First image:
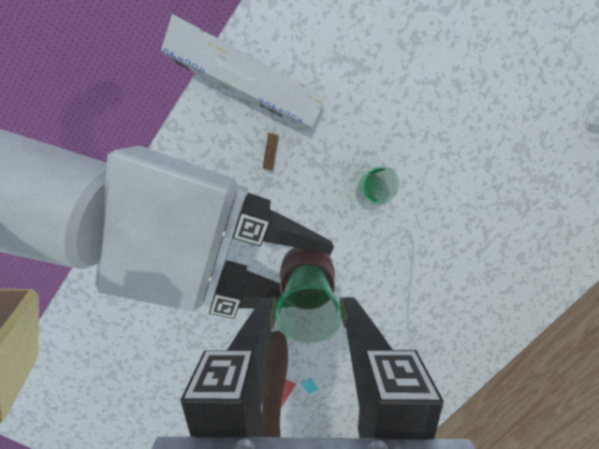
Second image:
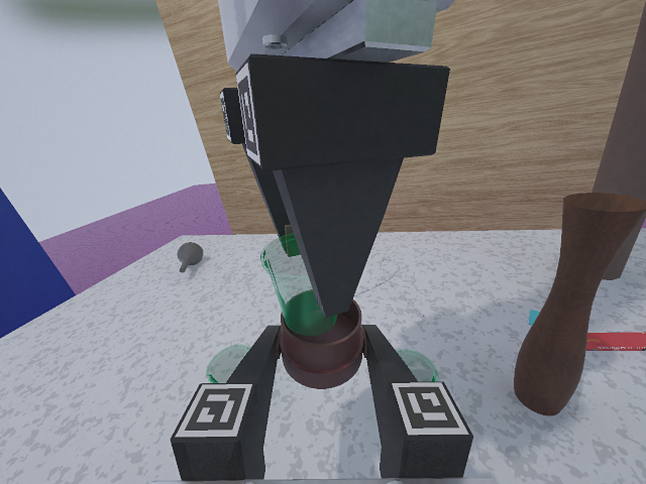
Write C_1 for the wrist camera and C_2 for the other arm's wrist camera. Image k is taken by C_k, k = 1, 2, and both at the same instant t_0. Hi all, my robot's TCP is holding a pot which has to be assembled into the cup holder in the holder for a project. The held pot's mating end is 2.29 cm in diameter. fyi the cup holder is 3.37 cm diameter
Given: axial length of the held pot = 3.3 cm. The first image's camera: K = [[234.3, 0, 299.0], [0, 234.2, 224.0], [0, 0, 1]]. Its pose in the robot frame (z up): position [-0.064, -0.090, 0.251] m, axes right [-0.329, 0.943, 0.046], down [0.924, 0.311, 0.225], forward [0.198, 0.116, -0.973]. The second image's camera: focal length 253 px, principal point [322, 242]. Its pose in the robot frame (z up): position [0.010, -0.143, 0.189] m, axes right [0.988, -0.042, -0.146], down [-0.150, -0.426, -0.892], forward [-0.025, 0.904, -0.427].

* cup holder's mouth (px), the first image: [307, 287]
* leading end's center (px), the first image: [307, 280]
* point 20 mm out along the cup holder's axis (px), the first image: [307, 307]
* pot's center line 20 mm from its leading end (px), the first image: [308, 300]
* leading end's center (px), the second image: [310, 315]
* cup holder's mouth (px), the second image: [321, 313]
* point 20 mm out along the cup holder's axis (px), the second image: [320, 276]
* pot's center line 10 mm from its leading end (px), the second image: [310, 297]
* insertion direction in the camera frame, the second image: [0.02, 0.89, 0.45]
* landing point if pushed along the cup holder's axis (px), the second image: [310, 315]
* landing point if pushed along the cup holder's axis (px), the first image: [307, 280]
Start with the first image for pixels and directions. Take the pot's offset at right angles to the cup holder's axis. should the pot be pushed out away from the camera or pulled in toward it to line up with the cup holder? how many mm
pushed out away from the camera, 4.8 mm
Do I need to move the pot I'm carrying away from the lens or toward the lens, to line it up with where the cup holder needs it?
I need to move it away from the lens.
